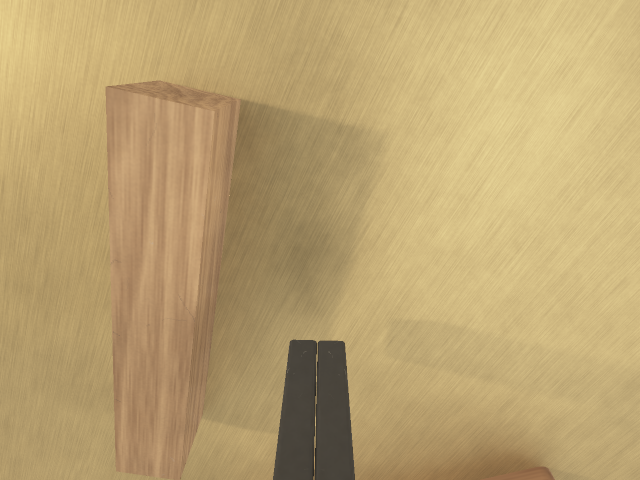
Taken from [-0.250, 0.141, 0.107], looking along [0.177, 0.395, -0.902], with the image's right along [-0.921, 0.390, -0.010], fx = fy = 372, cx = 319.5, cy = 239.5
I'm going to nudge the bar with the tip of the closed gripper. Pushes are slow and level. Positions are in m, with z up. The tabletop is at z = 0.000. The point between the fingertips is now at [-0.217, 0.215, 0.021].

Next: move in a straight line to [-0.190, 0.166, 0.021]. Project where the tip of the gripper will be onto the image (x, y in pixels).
[150, 259]

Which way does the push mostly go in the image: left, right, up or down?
left

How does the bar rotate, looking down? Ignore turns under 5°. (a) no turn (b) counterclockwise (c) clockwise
b
